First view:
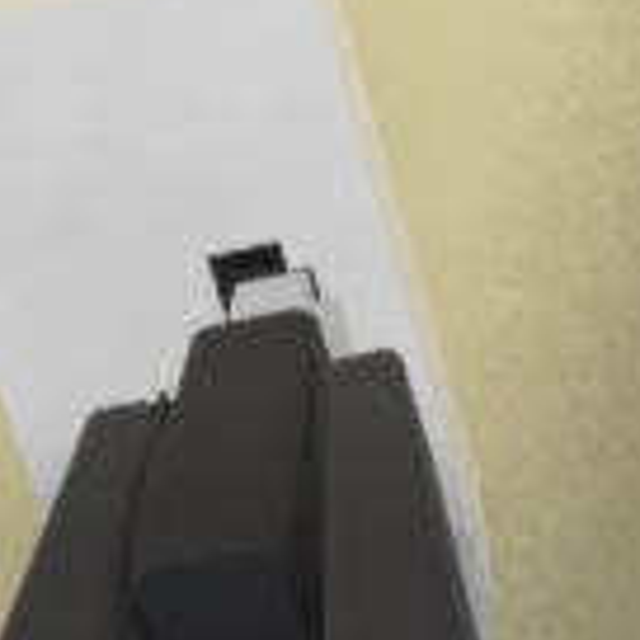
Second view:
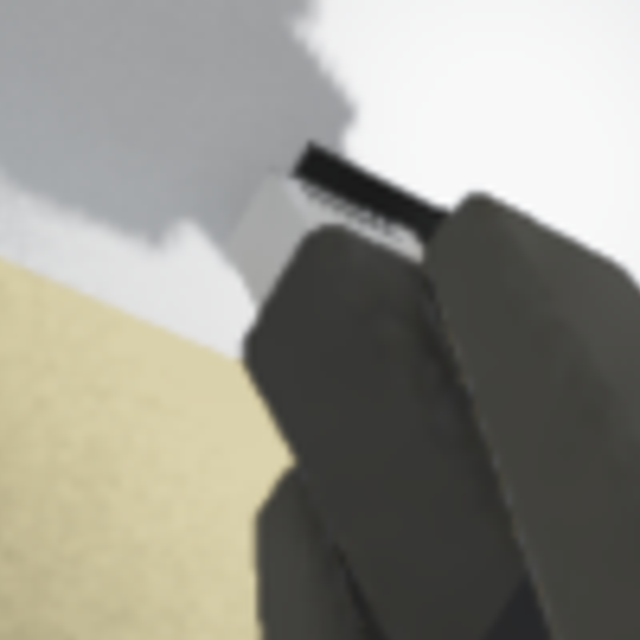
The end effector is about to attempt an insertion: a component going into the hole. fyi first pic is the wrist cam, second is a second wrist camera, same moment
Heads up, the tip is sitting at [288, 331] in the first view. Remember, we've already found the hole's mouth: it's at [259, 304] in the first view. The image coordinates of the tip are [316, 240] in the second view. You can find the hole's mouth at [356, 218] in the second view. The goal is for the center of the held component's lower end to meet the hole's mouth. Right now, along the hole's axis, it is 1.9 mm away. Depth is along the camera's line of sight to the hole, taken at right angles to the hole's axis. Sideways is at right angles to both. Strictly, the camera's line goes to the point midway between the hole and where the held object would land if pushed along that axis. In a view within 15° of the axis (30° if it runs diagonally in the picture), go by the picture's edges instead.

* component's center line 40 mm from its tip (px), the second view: [508, 532]
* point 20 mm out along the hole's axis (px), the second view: [439, 353]
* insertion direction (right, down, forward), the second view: [-0.17, -0.50, 0.85]
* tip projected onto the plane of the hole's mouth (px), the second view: [310, 228]
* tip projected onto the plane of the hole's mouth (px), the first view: [288, 323]
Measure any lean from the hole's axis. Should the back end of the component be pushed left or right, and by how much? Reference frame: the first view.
Right, 2°
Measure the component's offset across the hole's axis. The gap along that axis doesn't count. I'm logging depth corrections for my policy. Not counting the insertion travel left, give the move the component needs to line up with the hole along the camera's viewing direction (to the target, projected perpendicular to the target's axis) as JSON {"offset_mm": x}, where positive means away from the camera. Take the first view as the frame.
{"offset_mm": -1.6}
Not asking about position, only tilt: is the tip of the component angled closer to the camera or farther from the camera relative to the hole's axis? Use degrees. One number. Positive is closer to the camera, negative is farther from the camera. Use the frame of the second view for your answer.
-1
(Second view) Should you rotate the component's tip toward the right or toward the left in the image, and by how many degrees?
Toward the right, 2°
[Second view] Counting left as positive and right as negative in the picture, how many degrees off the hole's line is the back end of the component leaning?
-2°
